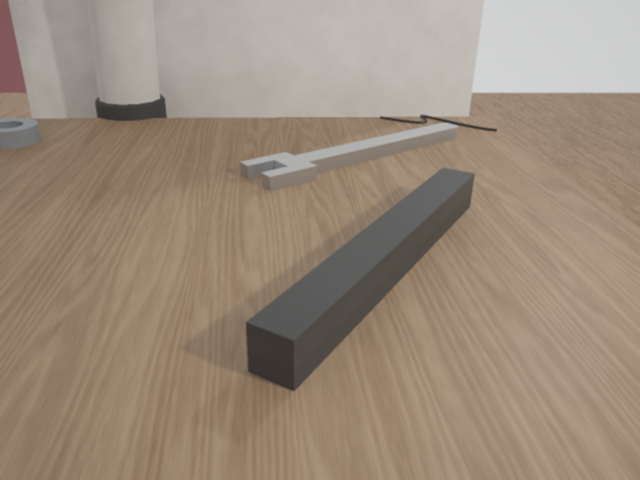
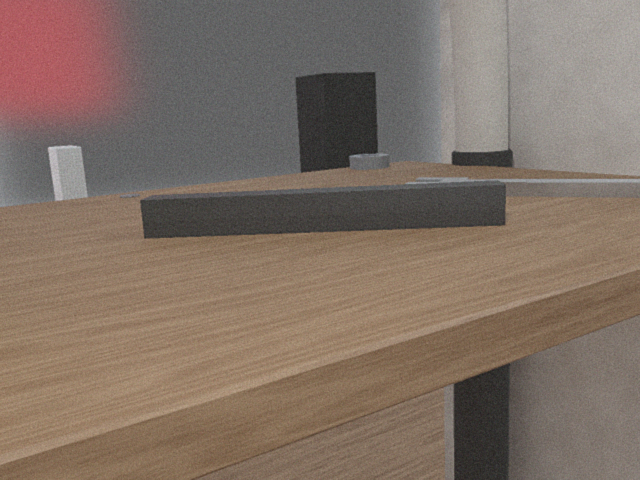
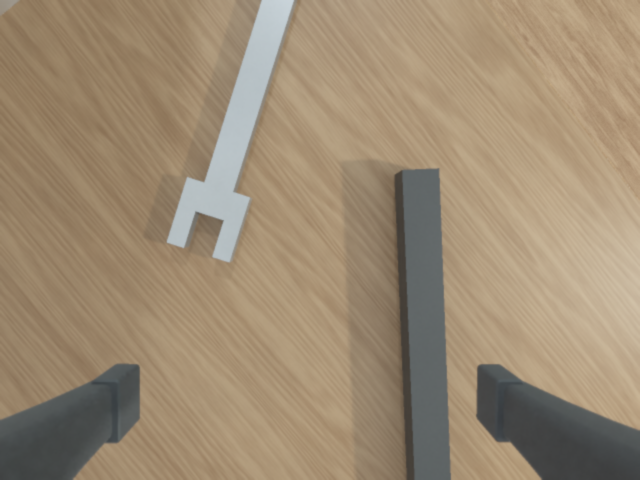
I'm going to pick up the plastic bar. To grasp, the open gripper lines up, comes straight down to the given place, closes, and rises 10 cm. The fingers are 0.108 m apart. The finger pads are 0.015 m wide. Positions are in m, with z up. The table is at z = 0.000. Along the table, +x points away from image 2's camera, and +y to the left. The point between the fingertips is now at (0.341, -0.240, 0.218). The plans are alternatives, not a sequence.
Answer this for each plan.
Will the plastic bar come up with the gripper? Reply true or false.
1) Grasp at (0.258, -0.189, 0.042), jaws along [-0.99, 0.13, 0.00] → false
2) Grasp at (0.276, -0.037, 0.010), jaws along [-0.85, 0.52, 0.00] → false
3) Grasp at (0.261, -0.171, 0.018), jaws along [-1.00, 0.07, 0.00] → true
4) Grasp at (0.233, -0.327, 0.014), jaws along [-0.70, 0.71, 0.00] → false
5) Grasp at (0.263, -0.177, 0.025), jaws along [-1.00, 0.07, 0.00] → true
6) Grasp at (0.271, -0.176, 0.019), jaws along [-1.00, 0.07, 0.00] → true
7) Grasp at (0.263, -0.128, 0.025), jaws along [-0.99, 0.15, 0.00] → true
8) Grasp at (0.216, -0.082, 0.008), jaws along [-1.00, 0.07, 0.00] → false
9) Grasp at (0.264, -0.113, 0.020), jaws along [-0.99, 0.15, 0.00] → true
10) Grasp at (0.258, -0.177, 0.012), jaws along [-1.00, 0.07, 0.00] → true
